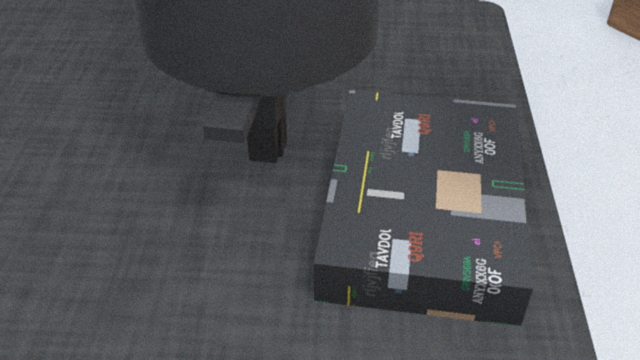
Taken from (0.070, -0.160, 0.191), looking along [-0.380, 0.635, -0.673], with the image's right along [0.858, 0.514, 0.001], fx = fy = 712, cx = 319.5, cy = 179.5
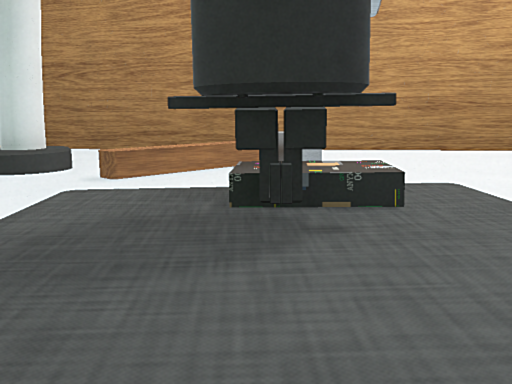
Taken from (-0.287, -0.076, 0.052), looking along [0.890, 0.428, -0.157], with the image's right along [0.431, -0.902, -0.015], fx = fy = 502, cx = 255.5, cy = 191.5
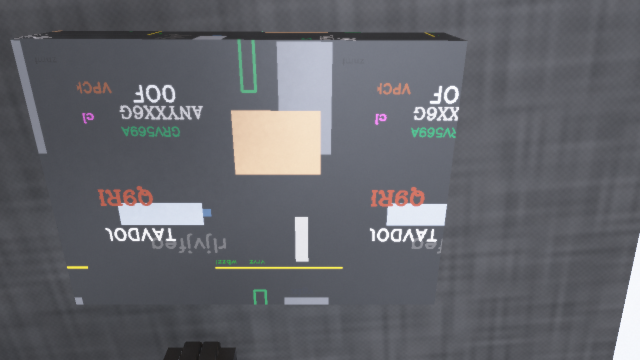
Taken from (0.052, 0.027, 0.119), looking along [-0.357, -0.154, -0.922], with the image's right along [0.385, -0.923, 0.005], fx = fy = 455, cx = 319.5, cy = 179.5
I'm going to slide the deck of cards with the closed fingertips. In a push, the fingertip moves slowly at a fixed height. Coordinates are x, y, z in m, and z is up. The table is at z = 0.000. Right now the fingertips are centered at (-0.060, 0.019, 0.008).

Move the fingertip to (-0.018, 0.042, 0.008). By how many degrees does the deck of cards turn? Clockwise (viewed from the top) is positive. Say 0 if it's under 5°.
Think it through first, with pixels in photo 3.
The push goes from (204, 357) to (169, 223).
In photo 3, it goes mostly up.
The center of mass is at (253, 173).
The push's line passes left of the center of mass.
Pushing up, left of the center of mass, turns it clockwise.
Answer: 18
